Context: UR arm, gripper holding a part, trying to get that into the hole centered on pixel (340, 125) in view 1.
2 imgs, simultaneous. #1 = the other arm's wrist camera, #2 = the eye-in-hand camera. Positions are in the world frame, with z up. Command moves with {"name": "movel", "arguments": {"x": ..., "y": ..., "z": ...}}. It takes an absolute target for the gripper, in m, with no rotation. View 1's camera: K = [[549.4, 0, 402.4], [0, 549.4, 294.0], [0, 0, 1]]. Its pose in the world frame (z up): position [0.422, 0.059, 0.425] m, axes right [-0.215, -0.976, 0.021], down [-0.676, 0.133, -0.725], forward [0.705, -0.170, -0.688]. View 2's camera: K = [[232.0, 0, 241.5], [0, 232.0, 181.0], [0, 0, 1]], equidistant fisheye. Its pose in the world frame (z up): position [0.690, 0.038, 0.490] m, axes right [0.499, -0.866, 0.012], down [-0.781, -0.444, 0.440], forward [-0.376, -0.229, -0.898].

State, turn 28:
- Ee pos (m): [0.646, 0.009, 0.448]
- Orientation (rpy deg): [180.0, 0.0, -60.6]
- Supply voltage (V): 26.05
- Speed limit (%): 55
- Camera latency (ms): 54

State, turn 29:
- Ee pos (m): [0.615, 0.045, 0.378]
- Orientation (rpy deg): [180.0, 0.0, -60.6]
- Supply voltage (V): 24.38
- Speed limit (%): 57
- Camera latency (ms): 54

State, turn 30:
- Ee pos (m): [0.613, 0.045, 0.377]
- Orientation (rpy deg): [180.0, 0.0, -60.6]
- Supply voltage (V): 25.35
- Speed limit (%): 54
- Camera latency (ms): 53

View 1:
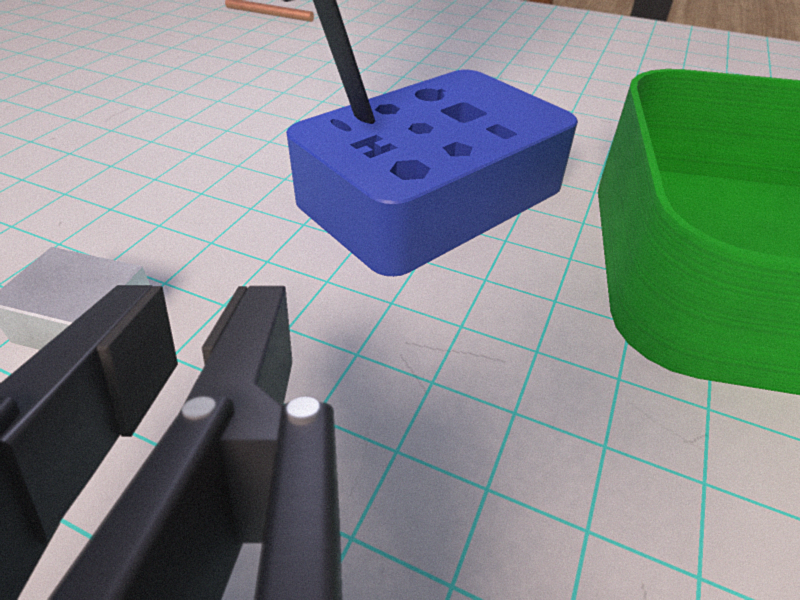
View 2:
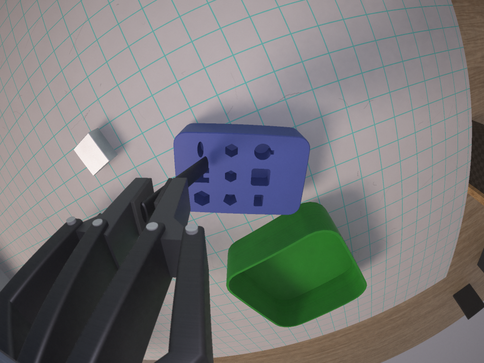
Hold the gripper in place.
{"name": "movel", "arguments": {"x": 0.613, "y": 0.045, "z": 0.377}}

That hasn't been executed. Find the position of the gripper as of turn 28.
[0.646, 0.009, 0.448]

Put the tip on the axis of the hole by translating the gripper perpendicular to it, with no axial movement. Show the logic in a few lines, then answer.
Now at [0.613, 0.045, 0.377]
Move by [0.006, 0.009, 0.000]
x: 0.613 + 0.006 = 0.619
y: 0.045 + 0.009 = 0.054
z: 0.377 + 0.000 = 0.377
So: {"name": "movel", "arguments": {"x": 0.619, "y": 0.054, "z": 0.377}}
